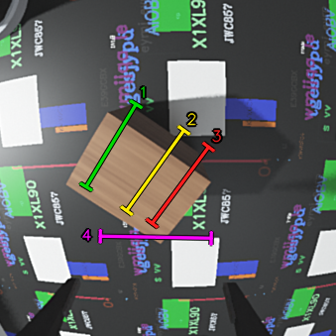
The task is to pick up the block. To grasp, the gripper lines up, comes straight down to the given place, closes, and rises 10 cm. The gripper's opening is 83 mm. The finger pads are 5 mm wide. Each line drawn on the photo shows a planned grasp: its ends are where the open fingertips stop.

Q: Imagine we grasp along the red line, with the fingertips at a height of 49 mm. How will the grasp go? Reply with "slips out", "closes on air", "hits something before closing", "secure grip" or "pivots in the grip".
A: secure grip
